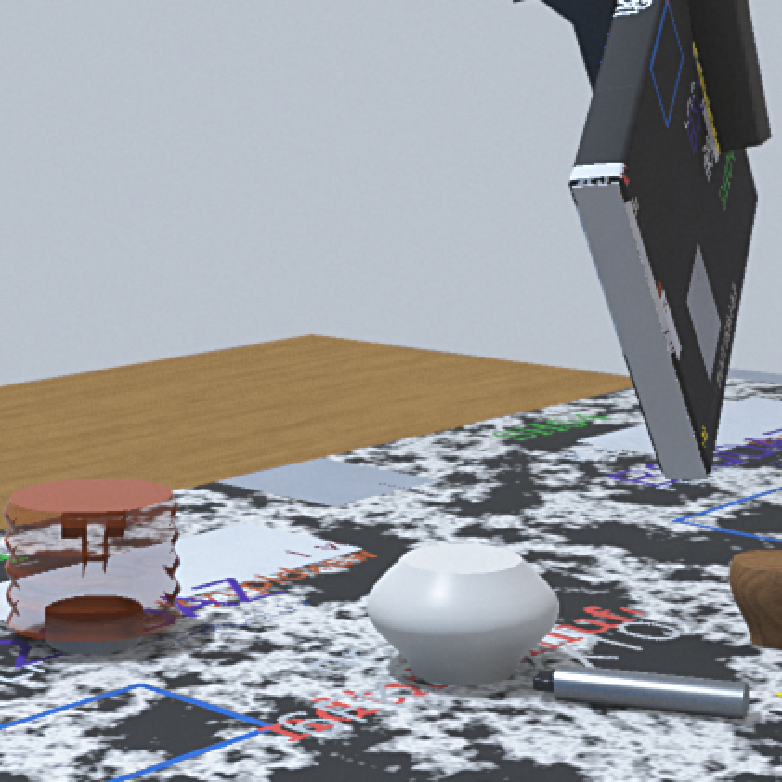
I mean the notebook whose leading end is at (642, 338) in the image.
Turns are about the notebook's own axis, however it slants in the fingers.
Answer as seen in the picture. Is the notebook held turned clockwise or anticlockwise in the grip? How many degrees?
clockwise, 7°

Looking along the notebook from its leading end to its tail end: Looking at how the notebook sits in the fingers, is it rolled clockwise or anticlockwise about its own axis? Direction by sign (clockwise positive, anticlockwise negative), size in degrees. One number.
7

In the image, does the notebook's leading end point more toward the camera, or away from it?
toward

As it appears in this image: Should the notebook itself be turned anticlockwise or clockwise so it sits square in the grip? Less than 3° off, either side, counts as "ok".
anticlockwise

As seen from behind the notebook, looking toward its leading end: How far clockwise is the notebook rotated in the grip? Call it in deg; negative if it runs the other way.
-7
